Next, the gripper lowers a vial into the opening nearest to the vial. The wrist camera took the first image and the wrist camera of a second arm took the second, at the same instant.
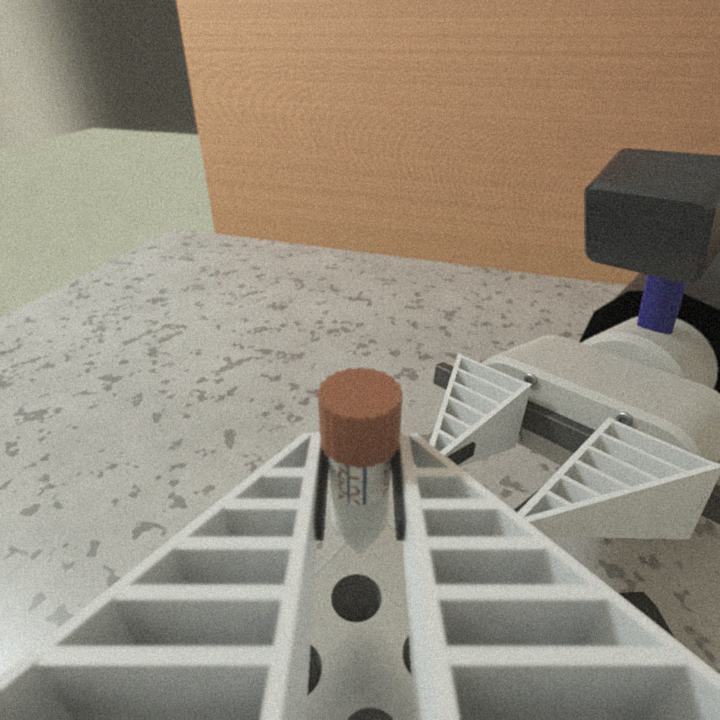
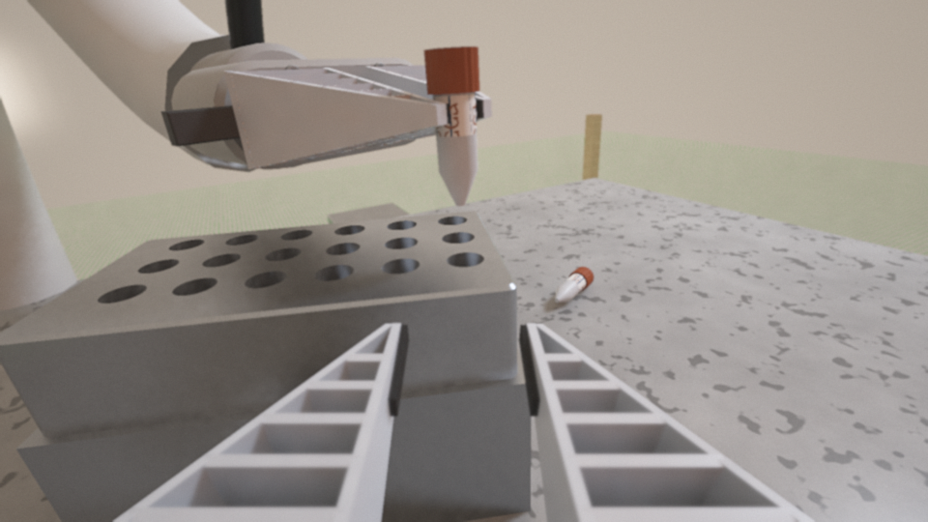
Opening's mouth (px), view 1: (356, 597)
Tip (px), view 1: (360, 548)
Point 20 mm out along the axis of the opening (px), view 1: (356, 542)
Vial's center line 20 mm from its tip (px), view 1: (360, 482)
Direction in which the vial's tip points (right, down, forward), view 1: [0.00, 0.83, 0.55]
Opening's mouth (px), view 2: (465, 259)
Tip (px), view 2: (460, 204)
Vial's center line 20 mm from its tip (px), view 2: (456, 135)
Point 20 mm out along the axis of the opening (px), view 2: (461, 197)
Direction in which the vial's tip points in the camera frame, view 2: [0.05, 0.92, 0.40]
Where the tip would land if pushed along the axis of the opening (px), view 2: (463, 260)
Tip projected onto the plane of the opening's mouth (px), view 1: (360, 596)
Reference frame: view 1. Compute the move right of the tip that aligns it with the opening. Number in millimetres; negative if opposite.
-0.8
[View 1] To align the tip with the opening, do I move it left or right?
Left
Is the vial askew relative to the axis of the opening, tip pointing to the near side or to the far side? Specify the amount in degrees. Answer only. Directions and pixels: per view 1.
0°
